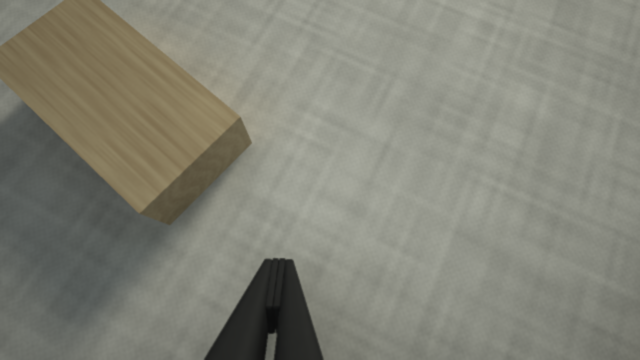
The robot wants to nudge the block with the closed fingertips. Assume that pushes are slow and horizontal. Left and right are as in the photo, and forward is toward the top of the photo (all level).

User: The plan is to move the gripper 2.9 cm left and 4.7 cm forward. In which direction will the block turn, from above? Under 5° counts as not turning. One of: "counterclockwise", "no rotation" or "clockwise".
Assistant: counterclockwise

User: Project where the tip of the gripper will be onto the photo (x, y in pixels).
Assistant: [199, 128]

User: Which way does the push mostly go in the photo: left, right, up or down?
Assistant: up

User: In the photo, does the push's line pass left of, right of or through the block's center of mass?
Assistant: Right of it
